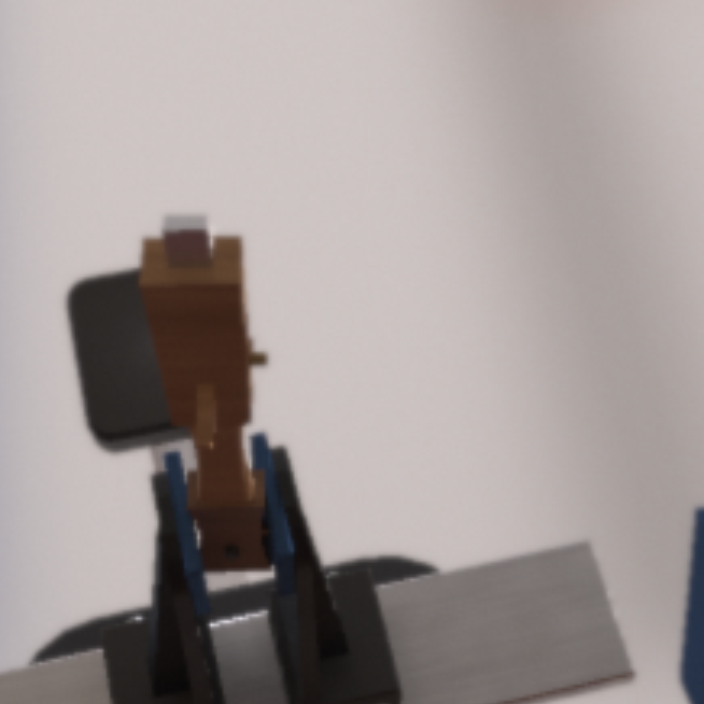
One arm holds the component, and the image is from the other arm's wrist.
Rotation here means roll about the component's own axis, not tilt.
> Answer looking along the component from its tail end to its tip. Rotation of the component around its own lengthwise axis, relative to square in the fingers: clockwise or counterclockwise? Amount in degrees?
Counterclockwise, 13 degrees
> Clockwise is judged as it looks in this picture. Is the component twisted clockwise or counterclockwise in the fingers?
Clockwise
